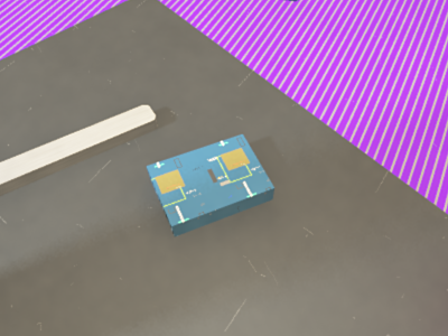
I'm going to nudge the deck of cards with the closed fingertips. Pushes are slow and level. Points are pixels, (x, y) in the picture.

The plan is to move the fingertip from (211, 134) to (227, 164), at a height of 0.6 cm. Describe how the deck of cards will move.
It slides, and turns clockwise by about 20° (seen from above).
